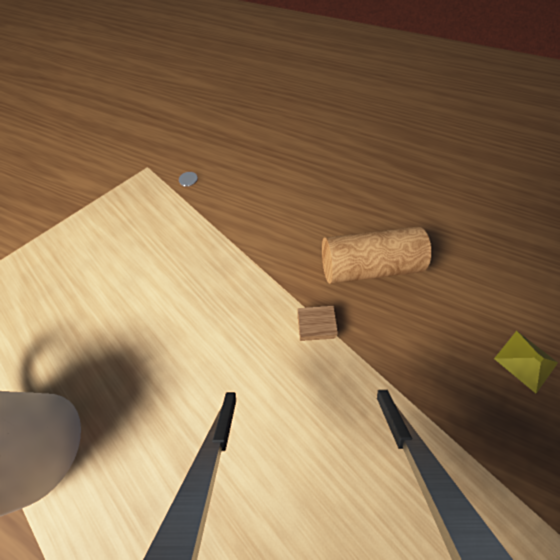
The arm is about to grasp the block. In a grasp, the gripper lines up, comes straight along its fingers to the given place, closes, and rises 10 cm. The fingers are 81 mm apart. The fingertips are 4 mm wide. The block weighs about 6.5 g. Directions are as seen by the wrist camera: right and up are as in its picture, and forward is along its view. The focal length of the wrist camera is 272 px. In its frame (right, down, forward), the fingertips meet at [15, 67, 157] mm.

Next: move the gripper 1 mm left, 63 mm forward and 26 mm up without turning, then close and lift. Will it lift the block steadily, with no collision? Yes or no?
No

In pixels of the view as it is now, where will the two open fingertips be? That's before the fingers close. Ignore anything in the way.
[247, 330] and [347, 328]

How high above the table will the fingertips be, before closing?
15 mm

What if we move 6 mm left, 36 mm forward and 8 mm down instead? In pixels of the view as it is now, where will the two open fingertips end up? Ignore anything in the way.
[235, 385] and [349, 383]

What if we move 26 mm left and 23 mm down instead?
[192, 435] and [332, 433]

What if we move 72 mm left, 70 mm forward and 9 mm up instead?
[163, 349] and [259, 347]

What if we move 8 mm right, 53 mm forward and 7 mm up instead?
[258, 358] and [363, 356]

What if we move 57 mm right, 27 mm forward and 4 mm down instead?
[326, 384] and [447, 382]

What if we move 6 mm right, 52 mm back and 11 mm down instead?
[231, 480] and [441, 478]

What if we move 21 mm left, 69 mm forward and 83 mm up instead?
[224, 261] and [322, 258]

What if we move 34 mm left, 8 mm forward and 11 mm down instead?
[182, 409] and [315, 407]
